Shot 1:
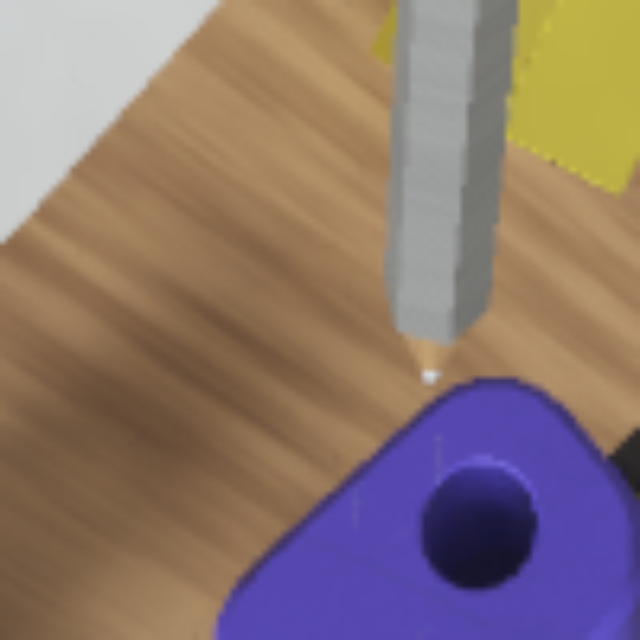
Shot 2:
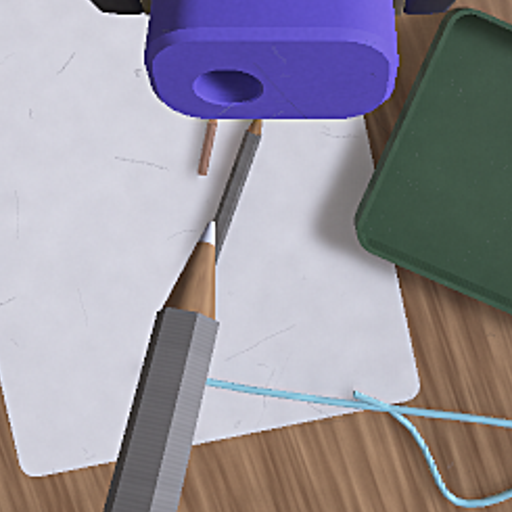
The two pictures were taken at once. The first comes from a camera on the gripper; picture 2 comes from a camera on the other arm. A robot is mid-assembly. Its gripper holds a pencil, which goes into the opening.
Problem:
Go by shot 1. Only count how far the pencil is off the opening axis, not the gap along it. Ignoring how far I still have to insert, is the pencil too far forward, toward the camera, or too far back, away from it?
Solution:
It's too far back.
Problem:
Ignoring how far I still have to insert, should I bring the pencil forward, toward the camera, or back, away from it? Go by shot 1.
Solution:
I should bring it forward.
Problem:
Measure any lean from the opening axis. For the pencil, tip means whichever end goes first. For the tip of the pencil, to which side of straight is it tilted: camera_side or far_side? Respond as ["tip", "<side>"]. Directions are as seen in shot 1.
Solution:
["tip", "camera_side"]
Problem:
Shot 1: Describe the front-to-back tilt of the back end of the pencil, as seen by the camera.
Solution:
Leaning away from the camera
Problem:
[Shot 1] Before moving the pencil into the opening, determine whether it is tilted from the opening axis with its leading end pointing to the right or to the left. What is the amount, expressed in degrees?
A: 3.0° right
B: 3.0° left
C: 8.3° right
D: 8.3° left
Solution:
D
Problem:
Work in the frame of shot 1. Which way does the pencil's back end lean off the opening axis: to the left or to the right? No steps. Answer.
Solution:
Right
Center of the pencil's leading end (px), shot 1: [431, 375]
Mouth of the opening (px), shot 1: [479, 523]
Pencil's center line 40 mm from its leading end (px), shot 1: [450, 91]
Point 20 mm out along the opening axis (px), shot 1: [462, 446]
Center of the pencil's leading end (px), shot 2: [211, 222]
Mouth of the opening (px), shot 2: [228, 88]
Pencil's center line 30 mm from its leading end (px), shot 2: [149, 471]
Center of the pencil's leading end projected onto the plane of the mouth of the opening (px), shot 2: [219, 110]
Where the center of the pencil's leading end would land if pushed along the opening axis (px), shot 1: [447, 446]
